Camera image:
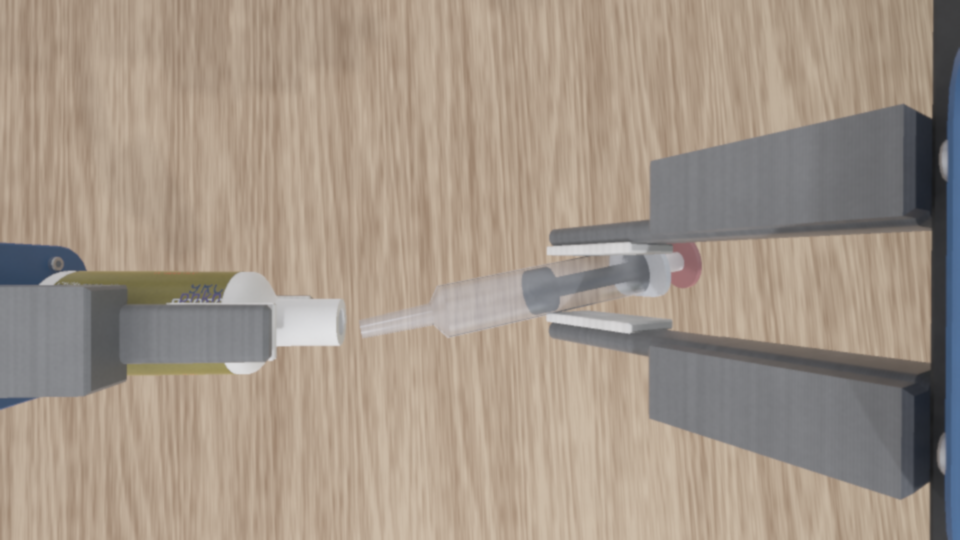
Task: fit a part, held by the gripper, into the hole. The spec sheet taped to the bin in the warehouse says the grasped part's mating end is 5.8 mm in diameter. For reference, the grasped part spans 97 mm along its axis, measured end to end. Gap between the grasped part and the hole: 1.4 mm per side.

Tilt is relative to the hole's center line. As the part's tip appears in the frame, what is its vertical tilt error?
Tip tilted down
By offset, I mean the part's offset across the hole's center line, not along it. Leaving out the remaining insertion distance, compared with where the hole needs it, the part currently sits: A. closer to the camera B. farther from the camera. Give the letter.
A
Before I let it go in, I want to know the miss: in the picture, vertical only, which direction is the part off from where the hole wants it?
Down
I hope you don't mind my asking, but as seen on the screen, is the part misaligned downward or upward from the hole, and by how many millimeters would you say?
Downward, 2 mm
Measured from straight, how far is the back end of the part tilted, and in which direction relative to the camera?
10°, away from the camera
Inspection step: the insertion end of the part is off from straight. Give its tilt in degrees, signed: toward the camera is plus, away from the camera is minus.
10°
